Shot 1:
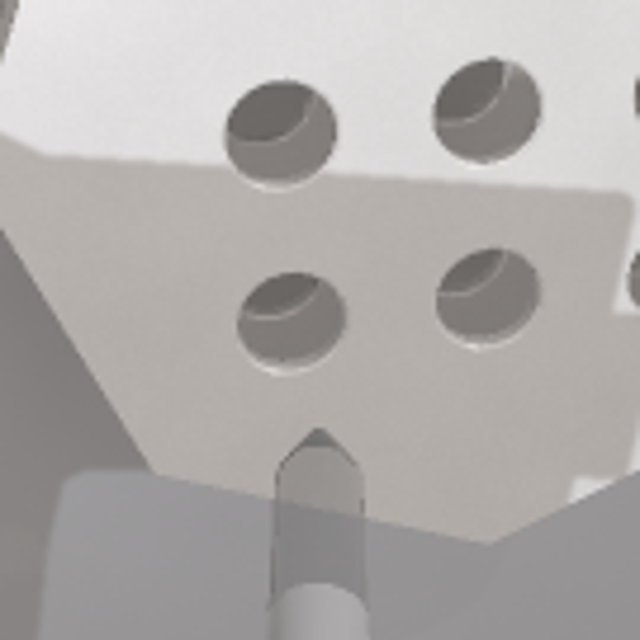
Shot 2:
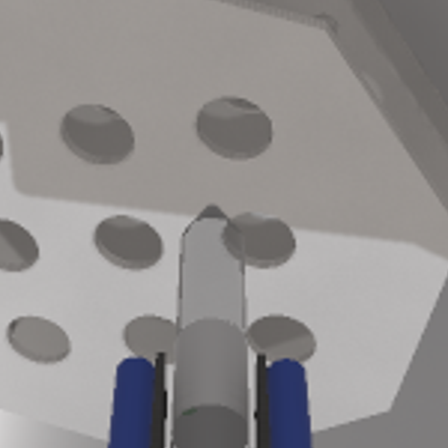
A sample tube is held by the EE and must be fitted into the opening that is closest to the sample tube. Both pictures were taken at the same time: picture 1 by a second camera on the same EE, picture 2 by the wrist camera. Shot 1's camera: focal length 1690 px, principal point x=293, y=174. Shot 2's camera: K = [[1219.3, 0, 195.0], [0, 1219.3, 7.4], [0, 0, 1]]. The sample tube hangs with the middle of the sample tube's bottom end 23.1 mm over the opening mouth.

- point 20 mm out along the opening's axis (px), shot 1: x=322, y=405
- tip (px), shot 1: x=319, y=436
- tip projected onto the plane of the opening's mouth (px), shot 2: x=237, y=121
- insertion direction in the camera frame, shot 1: [-0.17, -0.37, 0.91]
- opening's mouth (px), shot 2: x=233, y=130
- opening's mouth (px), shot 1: x=291, y=323
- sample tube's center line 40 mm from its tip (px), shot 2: x=210, y=401

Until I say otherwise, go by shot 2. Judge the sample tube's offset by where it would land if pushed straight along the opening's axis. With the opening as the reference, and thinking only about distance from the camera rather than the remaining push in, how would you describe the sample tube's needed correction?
Further from the camera

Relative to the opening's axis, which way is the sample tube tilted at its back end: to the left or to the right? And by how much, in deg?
right, 9°

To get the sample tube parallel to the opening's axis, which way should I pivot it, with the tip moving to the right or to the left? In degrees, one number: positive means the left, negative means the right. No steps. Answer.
-9
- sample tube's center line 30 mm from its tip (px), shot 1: x=317, y=620

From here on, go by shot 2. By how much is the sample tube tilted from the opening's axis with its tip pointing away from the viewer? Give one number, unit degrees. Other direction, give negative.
7
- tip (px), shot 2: x=212, y=210
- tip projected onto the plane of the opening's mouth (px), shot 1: x=284, y=339
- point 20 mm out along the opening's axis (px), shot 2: x=212, y=207
